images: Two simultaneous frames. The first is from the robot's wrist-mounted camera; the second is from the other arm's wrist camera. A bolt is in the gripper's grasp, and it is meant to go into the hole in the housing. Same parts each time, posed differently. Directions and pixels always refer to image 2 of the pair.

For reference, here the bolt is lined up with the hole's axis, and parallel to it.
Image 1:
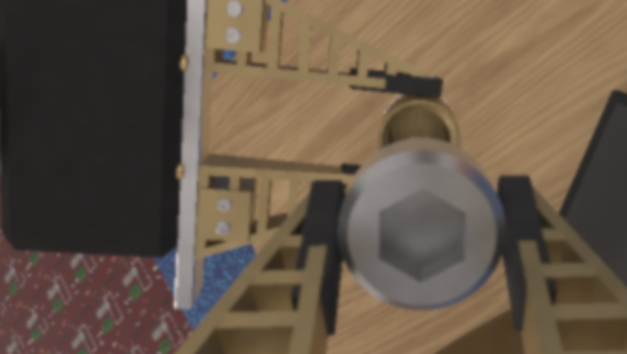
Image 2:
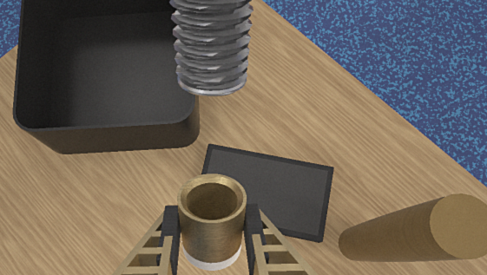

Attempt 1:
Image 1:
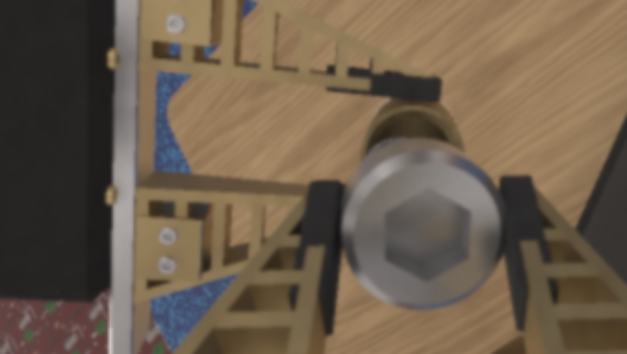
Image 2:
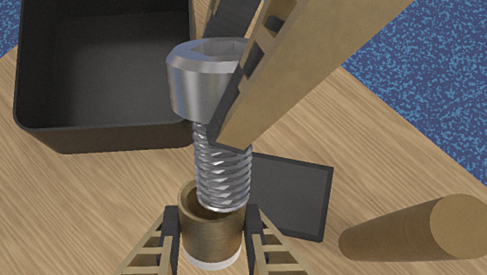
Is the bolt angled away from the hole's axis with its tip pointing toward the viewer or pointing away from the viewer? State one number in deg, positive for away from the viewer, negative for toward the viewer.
-7
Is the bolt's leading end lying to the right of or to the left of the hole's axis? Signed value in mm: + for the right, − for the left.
4
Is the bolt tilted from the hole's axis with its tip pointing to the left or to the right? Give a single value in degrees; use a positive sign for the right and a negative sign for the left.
2
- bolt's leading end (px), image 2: (223, 196)
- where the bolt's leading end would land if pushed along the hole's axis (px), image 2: (222, 202)
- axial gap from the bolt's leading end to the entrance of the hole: 3 mm

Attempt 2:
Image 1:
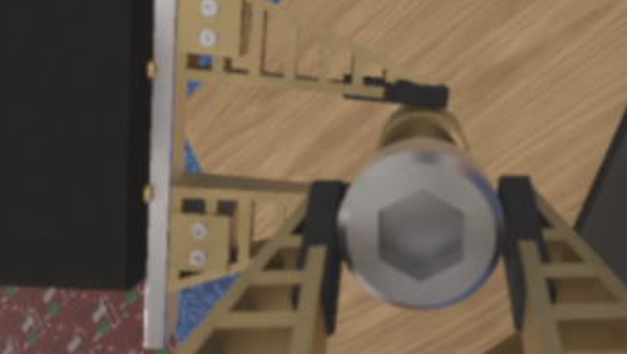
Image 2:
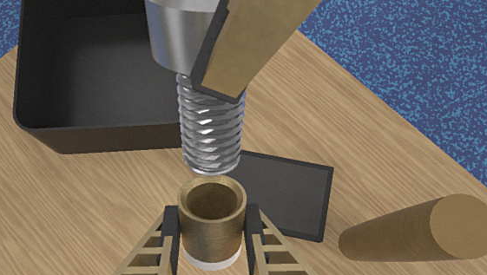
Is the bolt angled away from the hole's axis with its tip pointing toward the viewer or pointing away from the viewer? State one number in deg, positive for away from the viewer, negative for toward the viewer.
1
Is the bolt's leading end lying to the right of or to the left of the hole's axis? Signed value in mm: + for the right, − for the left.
0
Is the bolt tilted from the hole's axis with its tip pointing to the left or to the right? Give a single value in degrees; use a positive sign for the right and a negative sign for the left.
0
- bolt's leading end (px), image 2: (211, 158)
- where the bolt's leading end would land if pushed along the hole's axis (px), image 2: (211, 196)
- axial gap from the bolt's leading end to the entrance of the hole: 19 mm

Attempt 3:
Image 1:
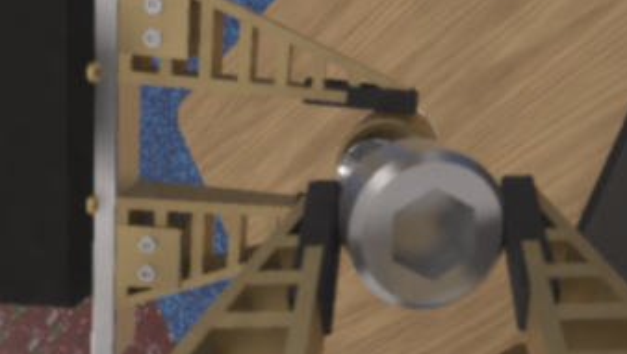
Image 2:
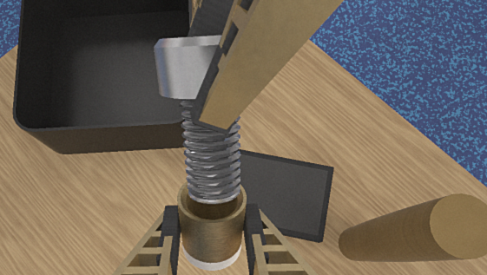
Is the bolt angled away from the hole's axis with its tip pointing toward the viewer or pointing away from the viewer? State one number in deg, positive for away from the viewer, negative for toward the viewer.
-18
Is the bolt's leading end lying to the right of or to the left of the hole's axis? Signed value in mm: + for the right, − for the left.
1
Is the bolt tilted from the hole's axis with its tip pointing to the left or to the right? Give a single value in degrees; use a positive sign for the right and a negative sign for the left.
3
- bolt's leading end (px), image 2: (214, 192)
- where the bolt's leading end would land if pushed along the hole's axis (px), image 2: (214, 201)
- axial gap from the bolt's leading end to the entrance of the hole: 5 mm

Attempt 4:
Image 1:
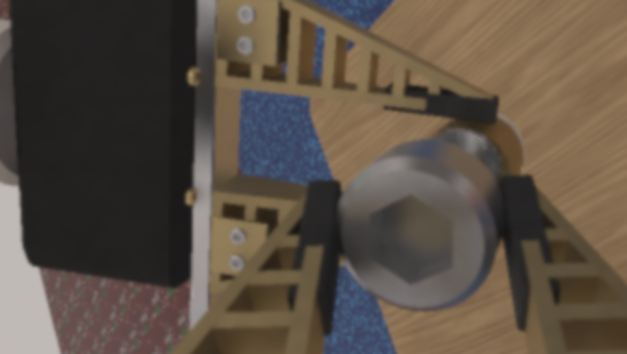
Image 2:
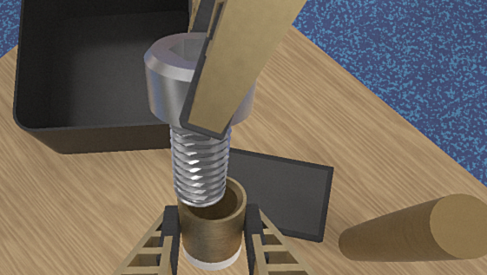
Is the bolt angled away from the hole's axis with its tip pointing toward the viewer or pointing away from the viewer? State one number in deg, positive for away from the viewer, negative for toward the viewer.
-1
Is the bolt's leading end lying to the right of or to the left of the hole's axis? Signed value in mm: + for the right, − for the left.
-5
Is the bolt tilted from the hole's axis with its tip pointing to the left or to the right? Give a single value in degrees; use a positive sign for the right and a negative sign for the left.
-3
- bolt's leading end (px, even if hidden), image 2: (199, 190)
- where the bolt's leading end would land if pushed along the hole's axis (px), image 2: (199, 195)
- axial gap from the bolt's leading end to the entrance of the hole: 3 mm
